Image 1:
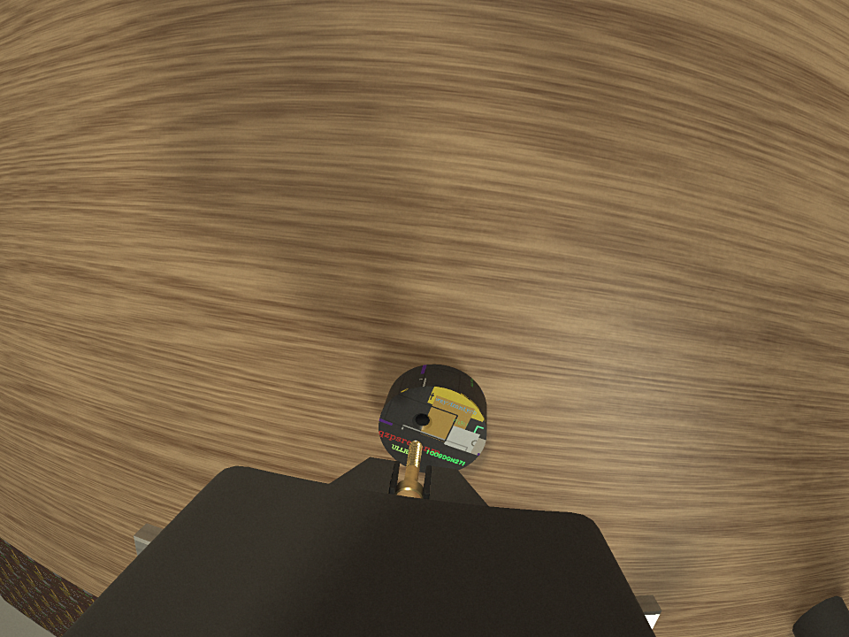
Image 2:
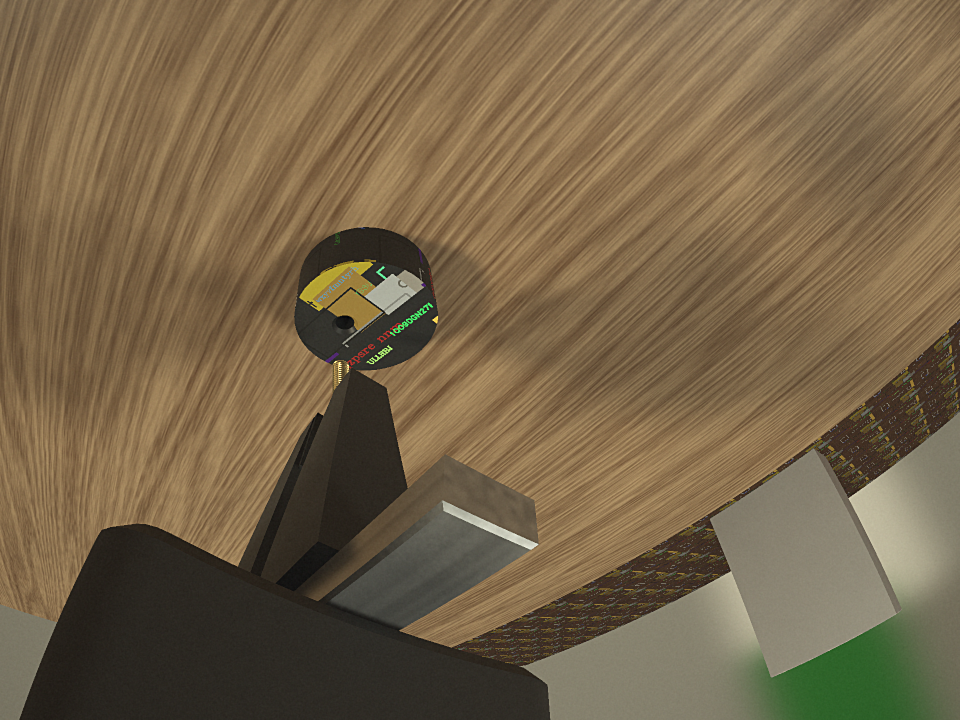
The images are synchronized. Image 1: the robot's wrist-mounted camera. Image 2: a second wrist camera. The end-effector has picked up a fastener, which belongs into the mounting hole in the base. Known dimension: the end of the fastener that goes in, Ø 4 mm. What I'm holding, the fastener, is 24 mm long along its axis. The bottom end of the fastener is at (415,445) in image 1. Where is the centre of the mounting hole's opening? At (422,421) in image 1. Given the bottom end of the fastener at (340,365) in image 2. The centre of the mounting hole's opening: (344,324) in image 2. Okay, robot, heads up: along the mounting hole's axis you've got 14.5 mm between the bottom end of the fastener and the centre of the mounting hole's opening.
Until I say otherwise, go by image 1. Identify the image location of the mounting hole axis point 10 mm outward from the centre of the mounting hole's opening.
(418,439)

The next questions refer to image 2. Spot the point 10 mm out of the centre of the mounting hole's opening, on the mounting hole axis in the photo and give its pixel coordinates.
(344,352)

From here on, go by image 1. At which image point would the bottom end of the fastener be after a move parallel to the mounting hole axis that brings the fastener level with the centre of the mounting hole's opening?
(421,419)

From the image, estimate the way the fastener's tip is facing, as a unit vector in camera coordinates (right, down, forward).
[0.07, -0.37, 0.93]

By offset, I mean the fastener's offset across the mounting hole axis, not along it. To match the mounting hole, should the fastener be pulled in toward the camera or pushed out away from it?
Pushed out

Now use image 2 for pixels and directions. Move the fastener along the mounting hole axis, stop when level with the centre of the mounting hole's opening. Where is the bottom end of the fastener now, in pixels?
(341,324)

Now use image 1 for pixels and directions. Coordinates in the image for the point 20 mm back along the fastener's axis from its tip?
(409,489)
